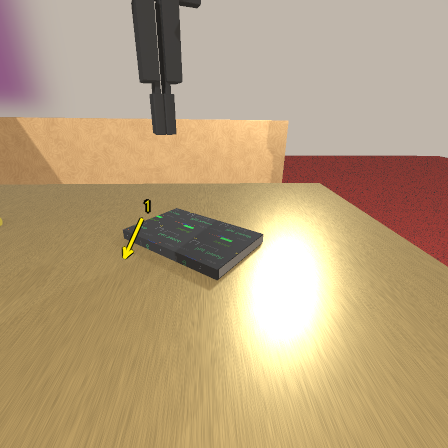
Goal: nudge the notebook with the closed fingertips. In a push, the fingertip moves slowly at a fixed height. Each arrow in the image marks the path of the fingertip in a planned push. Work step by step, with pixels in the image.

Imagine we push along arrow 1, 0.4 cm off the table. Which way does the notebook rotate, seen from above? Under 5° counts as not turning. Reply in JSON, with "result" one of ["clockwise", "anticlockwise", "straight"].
Center of mass: (192, 236)
Path: (141, 219) to (124, 256)
Looking along the push, its line passes 6.2 cm right of the center of mass.
Pushing on the right turns it counterclockwise.
Answer: {"result": "anticlockwise"}
